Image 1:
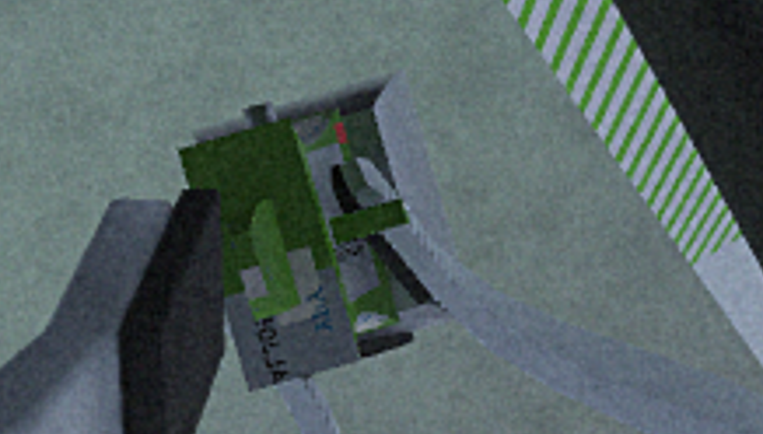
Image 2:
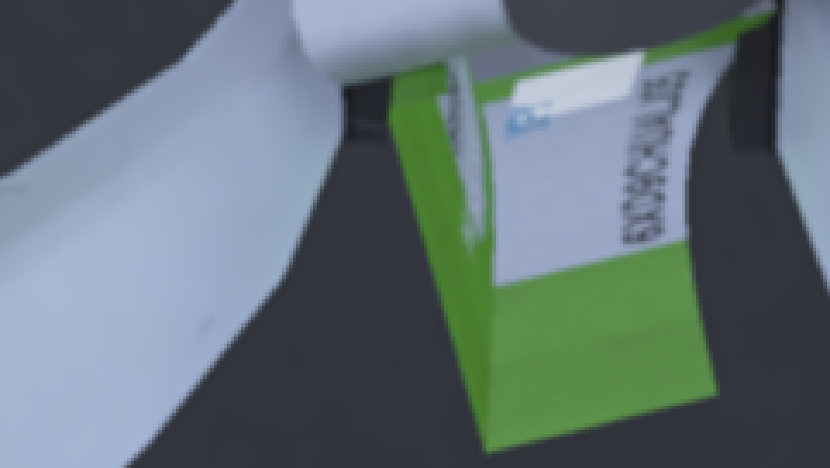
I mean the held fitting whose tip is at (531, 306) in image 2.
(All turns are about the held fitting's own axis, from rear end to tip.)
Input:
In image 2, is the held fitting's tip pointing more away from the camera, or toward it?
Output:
Away
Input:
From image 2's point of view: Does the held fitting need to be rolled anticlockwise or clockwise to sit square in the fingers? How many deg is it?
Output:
Clockwise, 17°
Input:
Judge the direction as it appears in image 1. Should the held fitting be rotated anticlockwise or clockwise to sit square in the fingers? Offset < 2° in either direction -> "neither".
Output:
Anticlockwise
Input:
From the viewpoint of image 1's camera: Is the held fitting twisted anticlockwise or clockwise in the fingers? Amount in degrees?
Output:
Clockwise, 17°
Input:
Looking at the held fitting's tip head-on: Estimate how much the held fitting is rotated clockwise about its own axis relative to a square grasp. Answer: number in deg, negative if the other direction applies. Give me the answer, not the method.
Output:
17
